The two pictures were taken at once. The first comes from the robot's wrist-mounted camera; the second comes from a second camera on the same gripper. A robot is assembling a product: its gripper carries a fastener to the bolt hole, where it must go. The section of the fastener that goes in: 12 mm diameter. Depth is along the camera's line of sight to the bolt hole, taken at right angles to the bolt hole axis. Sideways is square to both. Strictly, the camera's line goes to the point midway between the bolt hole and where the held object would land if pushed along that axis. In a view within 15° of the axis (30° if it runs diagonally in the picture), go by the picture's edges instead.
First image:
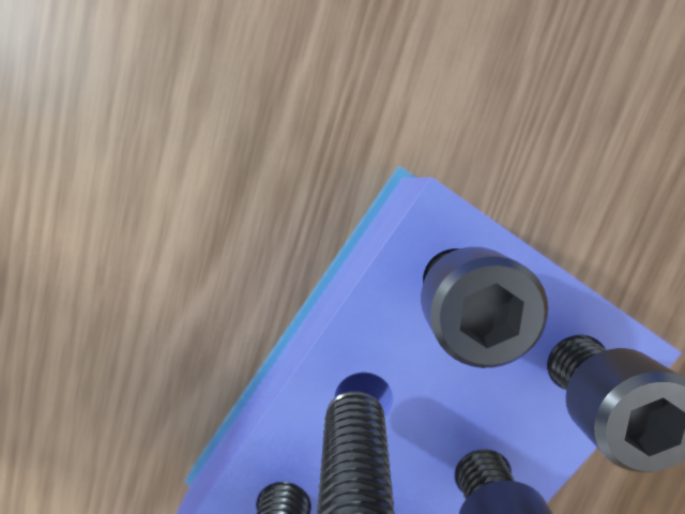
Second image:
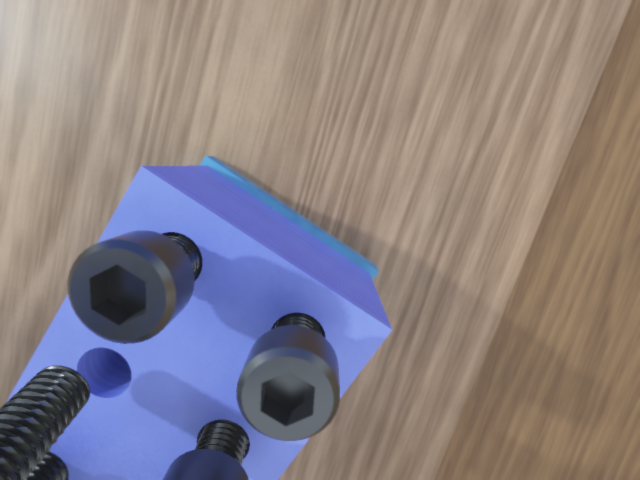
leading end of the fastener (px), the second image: (64, 386)

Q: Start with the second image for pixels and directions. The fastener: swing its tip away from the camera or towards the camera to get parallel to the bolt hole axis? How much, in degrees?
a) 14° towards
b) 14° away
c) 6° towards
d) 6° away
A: d

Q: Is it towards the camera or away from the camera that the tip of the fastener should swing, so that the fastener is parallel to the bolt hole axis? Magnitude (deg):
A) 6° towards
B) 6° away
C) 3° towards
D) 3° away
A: B
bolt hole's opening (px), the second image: (104, 373)
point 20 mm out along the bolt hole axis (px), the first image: (367, 458)
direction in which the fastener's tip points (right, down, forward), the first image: [0.02, -0.34, 0.94]
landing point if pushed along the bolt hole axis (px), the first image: (354, 387)
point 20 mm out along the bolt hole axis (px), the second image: (44, 428)

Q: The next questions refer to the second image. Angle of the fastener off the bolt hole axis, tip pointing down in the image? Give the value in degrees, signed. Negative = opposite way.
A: -6

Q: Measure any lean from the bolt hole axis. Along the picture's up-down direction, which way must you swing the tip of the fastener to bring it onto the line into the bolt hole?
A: Downward
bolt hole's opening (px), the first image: (363, 399)
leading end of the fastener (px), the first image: (354, 414)

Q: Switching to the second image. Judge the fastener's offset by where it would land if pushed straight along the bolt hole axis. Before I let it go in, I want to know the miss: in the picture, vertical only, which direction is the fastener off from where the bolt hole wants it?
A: Up

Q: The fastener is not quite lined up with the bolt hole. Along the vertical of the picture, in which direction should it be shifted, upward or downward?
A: Downward
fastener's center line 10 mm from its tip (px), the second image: (29, 423)
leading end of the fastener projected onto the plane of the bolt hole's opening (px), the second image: (94, 361)
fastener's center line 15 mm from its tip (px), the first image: (355, 477)
